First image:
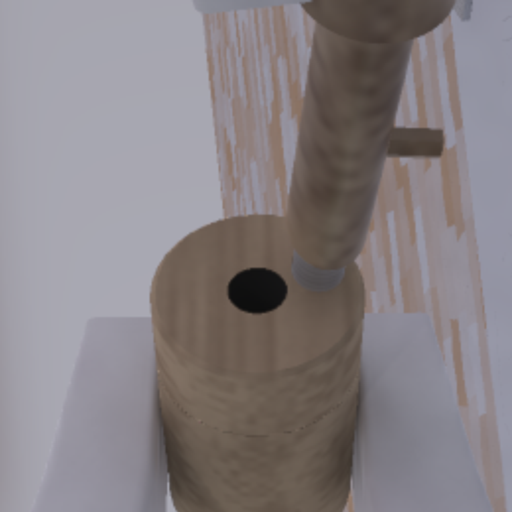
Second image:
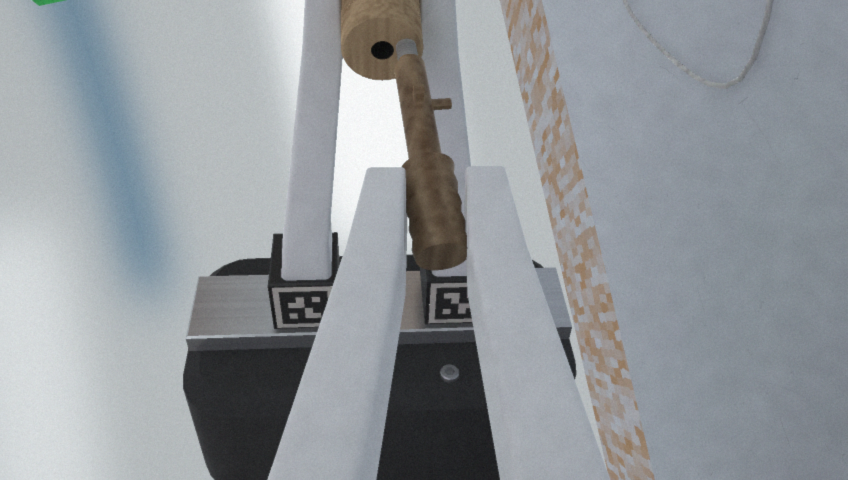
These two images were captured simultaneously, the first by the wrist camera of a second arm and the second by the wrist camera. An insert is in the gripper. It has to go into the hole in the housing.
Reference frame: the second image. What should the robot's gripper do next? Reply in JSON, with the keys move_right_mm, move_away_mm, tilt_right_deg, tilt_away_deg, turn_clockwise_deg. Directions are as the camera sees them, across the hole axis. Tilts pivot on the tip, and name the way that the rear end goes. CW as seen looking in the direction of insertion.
{"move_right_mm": -4.3, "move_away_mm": 1.1, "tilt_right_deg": -4, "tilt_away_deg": -7, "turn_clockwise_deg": 0}
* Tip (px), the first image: (317, 270)
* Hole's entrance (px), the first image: (257, 290)
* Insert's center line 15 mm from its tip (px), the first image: (344, 130)
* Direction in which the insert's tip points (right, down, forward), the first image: [-0.06, 0.45, 0.89]
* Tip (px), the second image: (405, 45)
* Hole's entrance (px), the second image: (382, 50)
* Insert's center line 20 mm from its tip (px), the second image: (420, 132)
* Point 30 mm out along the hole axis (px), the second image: (388, 172)
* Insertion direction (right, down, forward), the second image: [-0.06, -0.79, 0.60]
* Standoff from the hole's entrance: 0 mm
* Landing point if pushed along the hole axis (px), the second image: (405, 44)
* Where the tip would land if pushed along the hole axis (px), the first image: (317, 274)
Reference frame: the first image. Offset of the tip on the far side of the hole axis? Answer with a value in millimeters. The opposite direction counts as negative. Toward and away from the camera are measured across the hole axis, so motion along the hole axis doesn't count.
1
